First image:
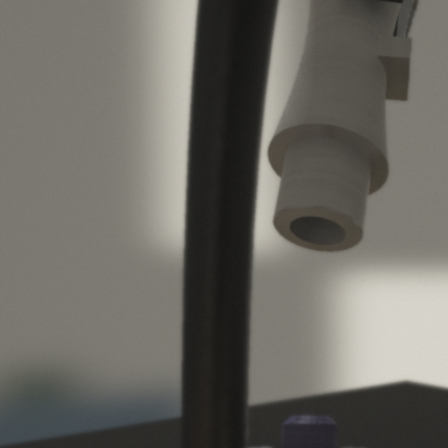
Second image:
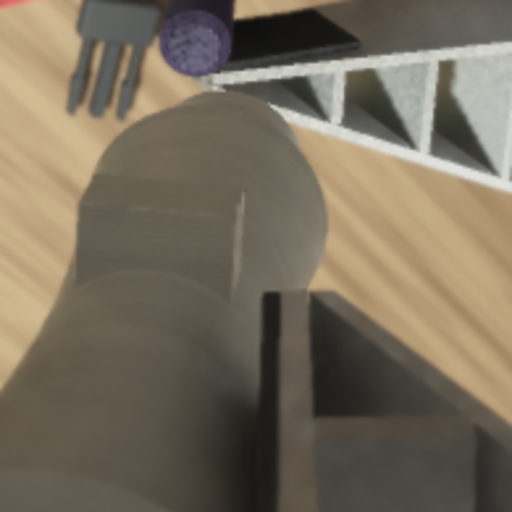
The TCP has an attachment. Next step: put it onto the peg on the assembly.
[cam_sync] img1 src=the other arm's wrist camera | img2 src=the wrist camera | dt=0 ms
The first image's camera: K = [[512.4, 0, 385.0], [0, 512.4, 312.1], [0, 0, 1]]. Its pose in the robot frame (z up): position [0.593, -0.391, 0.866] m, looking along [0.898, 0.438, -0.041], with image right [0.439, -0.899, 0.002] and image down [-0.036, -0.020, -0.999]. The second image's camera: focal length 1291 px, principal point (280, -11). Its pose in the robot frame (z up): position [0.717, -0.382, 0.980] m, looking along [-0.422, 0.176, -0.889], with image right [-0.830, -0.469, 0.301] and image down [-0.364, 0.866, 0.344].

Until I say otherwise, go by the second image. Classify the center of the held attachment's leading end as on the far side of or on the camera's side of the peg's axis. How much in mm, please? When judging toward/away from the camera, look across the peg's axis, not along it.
camera's side, 1.1 mm
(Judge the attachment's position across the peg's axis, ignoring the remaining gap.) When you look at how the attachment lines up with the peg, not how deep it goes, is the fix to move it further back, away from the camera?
Yes
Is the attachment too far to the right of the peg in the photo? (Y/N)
Y
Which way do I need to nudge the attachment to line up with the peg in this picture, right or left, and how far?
Left, 4.7 mm
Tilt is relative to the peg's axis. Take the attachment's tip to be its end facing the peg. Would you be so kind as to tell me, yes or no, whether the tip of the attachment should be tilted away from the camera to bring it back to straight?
No
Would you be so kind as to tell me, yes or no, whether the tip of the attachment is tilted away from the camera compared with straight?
Yes
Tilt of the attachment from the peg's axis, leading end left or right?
right
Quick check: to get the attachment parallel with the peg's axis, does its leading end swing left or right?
left
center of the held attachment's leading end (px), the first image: (317, 231)
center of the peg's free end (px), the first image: (310, 416)
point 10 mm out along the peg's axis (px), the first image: (312, 354)
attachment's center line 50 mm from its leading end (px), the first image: (353, 10)
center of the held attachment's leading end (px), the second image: (225, 163)
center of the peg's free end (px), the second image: (194, 47)
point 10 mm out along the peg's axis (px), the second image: (188, 83)
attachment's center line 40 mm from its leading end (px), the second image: (143, 396)
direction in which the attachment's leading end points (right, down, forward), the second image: [0.09, -0.25, 0.96]
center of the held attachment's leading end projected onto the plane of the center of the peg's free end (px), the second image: (235, 43)
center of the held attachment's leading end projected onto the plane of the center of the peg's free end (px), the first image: (311, 414)
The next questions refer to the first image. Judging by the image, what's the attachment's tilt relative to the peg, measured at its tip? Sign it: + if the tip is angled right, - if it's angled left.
-6.2°
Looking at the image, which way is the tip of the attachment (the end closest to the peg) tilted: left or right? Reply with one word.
left
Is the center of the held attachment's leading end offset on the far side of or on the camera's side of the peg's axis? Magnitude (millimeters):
camera's side, 4.8 mm
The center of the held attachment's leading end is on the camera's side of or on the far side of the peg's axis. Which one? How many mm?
camera's side, 4.8 mm
